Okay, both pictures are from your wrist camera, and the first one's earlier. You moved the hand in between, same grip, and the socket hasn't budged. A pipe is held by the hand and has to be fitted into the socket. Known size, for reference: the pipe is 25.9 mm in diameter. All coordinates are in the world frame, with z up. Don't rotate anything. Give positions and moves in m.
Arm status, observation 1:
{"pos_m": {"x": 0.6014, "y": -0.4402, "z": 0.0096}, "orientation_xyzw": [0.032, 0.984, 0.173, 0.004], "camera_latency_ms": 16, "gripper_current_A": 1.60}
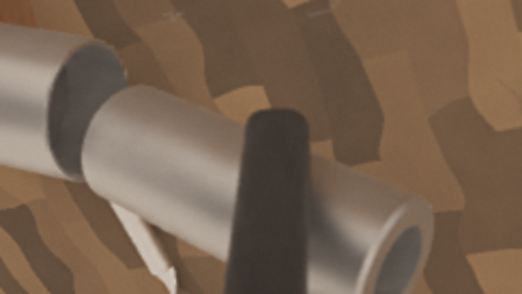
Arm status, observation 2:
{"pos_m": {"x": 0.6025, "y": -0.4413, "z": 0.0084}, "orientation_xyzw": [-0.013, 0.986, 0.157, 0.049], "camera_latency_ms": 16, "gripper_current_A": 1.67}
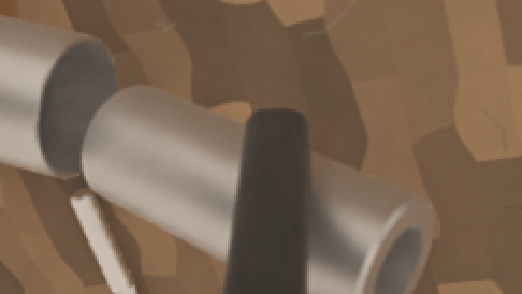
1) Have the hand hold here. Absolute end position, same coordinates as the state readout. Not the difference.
{"x": 0.6025, "y": -0.4413, "z": 0.0084}
